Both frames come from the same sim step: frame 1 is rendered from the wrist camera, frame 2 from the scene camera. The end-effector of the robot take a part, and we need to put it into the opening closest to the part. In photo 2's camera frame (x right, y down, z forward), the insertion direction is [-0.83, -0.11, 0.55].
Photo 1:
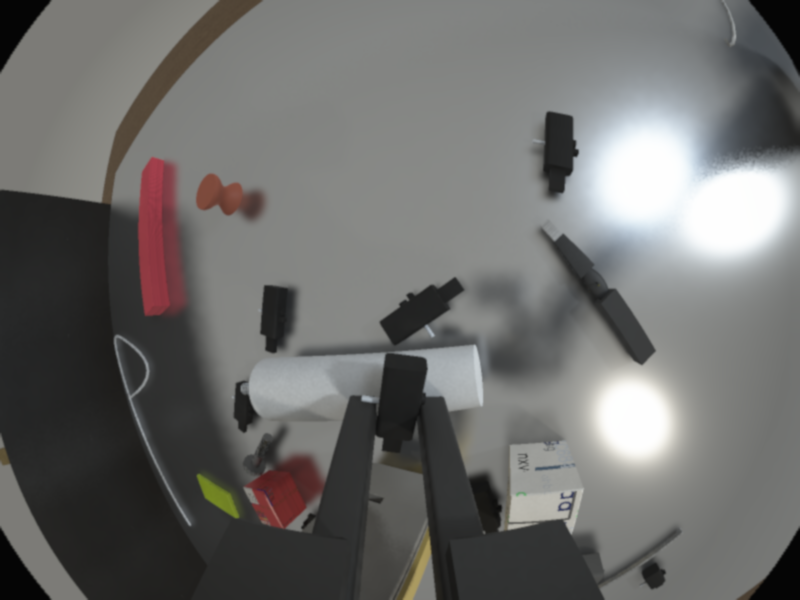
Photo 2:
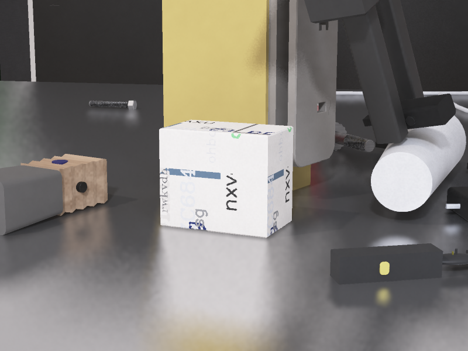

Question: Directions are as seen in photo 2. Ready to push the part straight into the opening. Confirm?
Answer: No. Swing the part's tail end 11° toward the bottom of the picture and 9° away from the viewer, pivoting on its tip. Roll it 19° clockwise, as seen from its tail end. Move the part 3.1 mm toward the top of the picture and 3.6 mm away from the viewer. Then slide it straight in.

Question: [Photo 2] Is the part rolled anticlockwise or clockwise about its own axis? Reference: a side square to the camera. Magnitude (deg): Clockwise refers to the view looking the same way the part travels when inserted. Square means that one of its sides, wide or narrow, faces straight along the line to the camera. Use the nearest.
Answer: Unclear from this view: probably between 18° anticlockwise and 48° anticlockwise. I'd look again from closer, or from another side.

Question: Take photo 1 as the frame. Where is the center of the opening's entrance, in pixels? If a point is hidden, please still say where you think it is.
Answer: (373, 497)

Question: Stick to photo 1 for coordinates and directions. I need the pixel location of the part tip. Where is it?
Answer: (390, 449)

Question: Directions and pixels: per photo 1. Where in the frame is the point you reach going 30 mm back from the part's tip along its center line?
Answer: (404, 370)

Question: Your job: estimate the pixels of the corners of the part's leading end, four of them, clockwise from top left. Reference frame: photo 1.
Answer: (382, 445), (400, 447), (400, 453), (381, 451)

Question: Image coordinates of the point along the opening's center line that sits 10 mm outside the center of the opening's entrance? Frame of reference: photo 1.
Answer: (374, 476)

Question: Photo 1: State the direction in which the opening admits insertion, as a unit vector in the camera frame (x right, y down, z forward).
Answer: [-0.08, 1.00, 0.06]

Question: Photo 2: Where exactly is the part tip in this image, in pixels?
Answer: (367, 119)

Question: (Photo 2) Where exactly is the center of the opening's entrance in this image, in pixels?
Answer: (321, 107)

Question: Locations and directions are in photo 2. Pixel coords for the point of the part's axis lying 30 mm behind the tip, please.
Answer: (440, 109)

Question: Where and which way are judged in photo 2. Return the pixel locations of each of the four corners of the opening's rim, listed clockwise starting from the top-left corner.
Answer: (317, 103), (326, 101), (325, 111), (317, 113)

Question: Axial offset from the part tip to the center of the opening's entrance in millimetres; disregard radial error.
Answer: 21.0 mm

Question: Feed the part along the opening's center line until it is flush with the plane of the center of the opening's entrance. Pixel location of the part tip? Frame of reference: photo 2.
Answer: (316, 115)

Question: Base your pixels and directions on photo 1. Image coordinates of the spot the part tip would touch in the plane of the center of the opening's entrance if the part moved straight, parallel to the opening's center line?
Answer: (386, 496)
